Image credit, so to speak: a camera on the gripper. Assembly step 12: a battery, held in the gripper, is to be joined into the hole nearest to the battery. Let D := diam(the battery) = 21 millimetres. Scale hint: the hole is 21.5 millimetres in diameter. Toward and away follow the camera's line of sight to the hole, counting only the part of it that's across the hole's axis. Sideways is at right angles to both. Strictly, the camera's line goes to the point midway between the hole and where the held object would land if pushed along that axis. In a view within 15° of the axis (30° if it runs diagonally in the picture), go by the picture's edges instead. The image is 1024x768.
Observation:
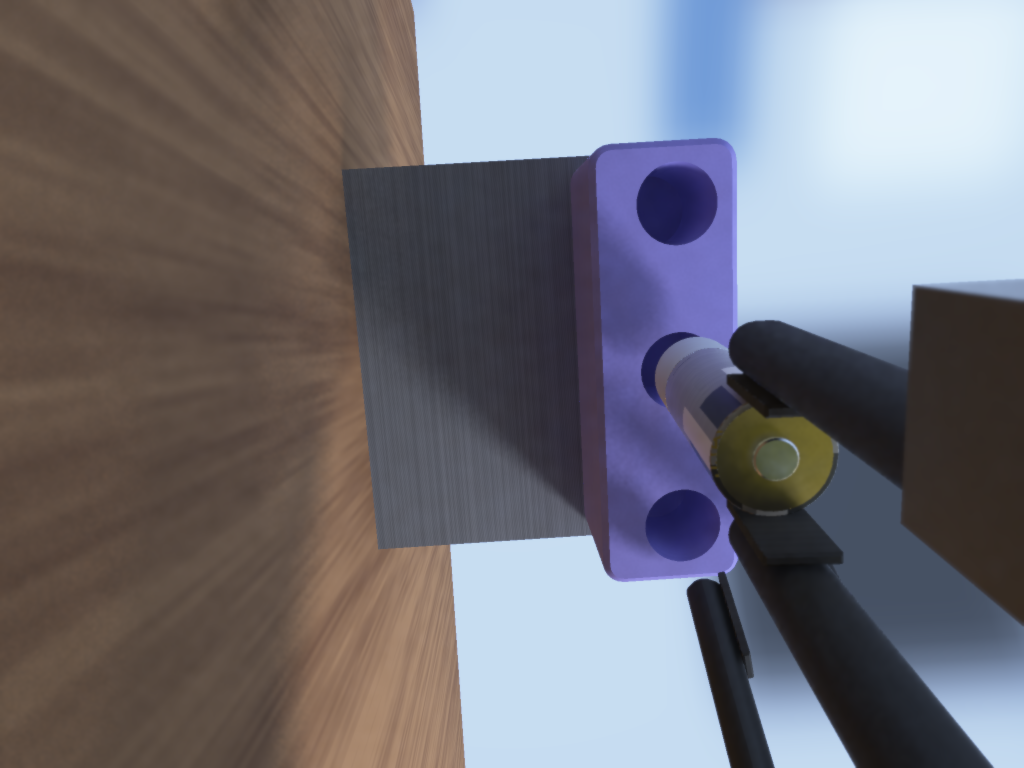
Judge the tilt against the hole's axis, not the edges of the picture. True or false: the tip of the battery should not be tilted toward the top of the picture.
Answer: True

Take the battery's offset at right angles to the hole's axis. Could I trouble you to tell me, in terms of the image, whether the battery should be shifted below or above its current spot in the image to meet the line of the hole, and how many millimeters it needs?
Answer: Below, 0.8 mm

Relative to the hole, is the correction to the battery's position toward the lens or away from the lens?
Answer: Toward the lens

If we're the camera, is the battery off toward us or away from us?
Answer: away from us

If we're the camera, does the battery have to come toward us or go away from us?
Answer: toward us

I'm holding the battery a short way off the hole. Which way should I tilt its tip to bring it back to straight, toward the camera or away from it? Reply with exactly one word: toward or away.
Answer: toward

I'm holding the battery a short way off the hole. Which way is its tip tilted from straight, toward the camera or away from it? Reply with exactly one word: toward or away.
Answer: away
